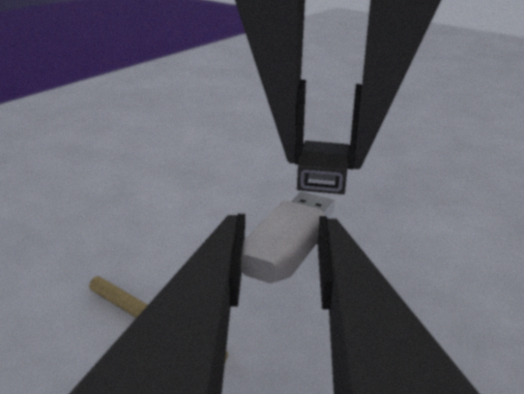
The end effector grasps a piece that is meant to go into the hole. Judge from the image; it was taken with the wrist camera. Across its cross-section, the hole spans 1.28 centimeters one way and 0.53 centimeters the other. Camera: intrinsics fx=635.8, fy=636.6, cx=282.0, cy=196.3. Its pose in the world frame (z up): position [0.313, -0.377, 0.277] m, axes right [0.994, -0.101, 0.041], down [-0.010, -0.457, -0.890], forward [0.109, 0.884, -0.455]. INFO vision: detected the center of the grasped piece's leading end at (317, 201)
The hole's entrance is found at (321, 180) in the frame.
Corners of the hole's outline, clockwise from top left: (304, 172), (339, 175), (338, 188), (303, 185)
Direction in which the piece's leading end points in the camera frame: [0.42, -0.43, 0.80]
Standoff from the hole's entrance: 25 mm
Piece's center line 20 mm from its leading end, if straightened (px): (311, 233)
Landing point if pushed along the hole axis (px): (323, 167)

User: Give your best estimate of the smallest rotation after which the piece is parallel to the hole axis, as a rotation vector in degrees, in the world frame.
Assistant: [-1, 0, 17]

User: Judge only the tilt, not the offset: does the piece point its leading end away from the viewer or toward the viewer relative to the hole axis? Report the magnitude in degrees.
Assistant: 3° toward

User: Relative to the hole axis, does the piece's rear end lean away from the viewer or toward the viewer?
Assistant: Away

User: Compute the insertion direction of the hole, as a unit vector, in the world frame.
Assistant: [0.23, 0.97, 0.02]

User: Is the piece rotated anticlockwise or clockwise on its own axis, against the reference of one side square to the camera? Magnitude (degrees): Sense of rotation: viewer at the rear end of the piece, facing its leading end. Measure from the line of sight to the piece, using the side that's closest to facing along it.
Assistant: 32° anticlockwise

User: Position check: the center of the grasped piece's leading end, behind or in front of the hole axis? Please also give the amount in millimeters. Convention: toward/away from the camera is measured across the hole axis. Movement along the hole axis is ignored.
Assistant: 5 mm in front

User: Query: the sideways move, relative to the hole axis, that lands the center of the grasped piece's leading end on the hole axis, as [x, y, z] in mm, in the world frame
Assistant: [-0.2, 0.2, -5.1]

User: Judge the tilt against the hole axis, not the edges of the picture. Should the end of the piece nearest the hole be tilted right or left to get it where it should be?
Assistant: left
